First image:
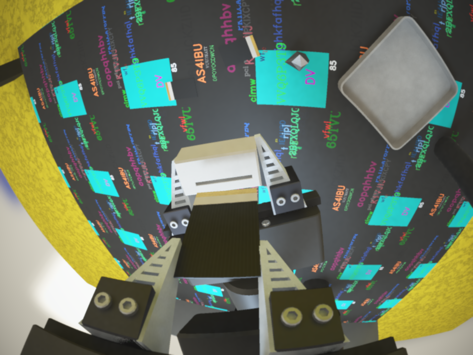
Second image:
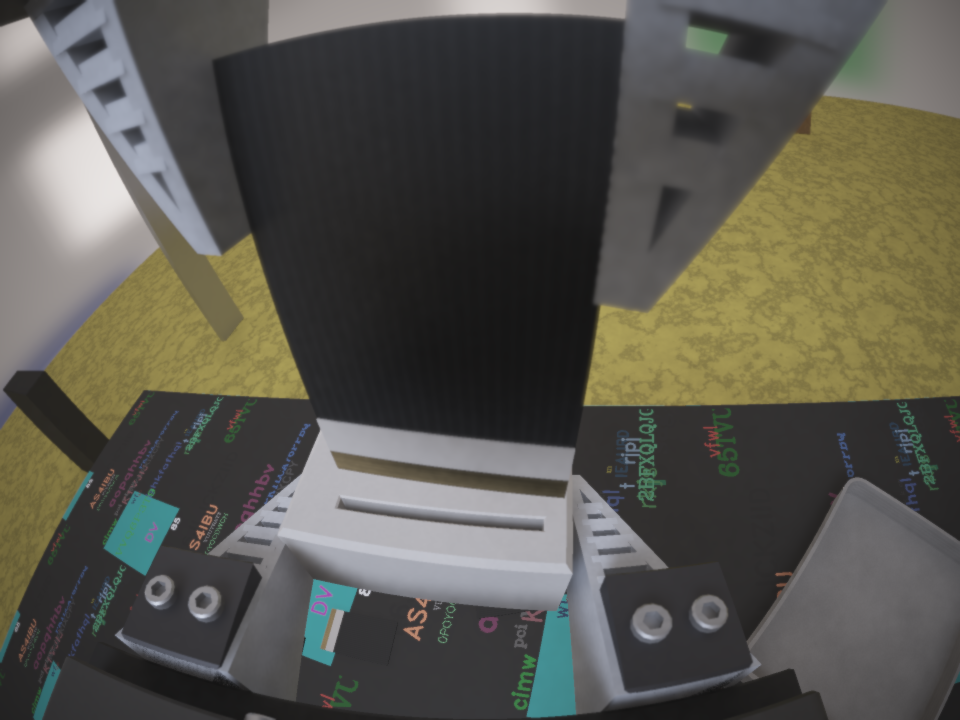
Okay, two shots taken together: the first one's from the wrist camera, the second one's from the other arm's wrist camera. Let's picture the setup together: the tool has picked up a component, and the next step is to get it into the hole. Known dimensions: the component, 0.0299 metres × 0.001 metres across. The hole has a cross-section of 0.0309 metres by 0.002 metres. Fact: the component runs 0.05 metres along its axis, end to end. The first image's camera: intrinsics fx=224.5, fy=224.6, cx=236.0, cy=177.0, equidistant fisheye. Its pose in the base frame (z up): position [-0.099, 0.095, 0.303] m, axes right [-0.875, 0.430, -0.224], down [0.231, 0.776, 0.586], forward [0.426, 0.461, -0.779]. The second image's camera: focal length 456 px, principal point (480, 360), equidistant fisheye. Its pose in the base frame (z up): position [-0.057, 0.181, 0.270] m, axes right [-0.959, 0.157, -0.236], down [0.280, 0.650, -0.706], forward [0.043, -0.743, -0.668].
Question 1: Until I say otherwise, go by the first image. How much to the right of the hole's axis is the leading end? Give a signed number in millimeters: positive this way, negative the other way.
+2
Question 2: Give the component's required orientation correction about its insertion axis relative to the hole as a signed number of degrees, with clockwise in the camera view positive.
-3°
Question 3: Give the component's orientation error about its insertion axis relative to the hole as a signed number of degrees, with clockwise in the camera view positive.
3°
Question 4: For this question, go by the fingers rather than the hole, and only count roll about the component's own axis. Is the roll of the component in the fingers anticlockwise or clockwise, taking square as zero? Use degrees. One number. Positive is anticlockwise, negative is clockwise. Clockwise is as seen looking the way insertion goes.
+7
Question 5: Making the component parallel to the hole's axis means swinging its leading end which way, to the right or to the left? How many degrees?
Left, 1°
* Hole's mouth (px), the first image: (223, 180)
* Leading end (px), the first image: (226, 191)
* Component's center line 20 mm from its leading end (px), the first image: (222, 218)
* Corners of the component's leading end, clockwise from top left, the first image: (197, 192), (256, 187), (256, 189), (197, 194)
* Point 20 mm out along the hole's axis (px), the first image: (220, 203)
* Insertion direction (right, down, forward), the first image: [0.02, -0.52, 0.85]
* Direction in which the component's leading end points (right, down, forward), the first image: [0.04, -0.52, 0.85]
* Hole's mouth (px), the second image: (437, 515)
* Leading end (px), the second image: (446, 482)
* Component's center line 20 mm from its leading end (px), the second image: (428, 365)
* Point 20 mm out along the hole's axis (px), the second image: (421, 427)
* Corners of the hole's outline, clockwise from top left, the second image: (340, 496), (544, 518), (543, 530), (336, 507)
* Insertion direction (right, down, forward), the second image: [0.02, 0.75, 0.66]
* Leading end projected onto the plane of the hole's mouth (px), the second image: (451, 519)
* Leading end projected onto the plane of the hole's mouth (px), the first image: (227, 180)
